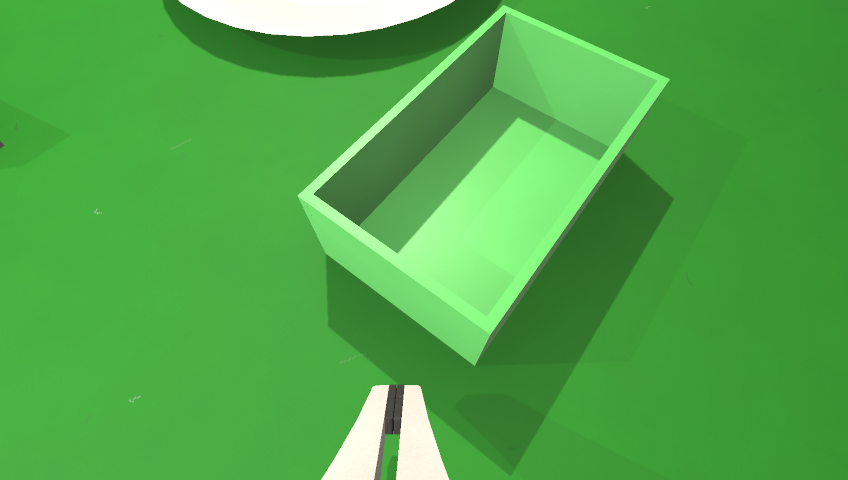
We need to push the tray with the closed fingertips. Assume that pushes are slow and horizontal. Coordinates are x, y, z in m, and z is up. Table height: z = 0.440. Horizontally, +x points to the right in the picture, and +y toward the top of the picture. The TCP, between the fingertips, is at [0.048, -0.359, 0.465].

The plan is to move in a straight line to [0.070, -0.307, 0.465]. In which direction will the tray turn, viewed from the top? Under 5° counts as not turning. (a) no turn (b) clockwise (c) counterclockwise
a
